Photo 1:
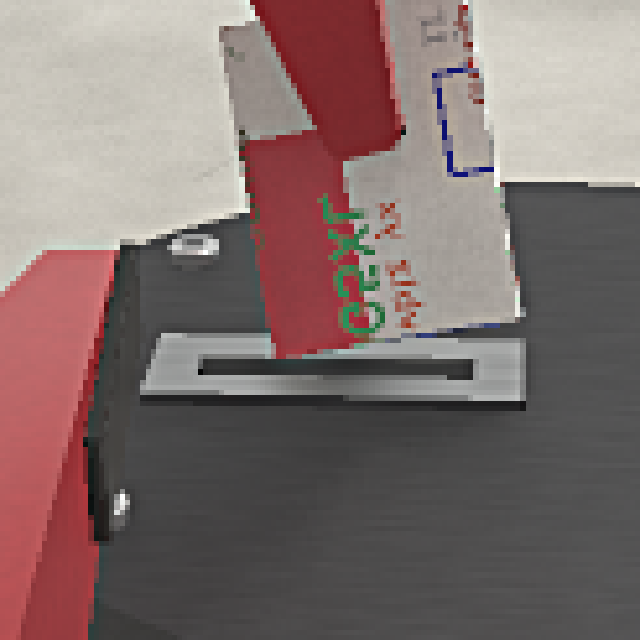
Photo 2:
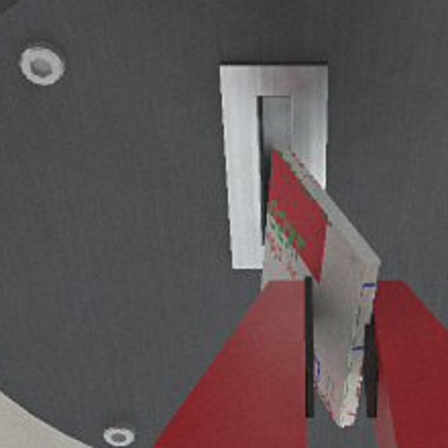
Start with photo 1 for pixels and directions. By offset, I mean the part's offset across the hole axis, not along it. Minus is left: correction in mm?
-5.9 mm
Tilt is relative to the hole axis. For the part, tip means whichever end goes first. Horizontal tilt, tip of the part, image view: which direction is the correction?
Left
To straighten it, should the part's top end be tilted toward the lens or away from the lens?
Toward the lens, 20.9 degrees.
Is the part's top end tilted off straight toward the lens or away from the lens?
Away from the lens, 20.9 degrees.
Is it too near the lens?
Yes
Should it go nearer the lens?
No
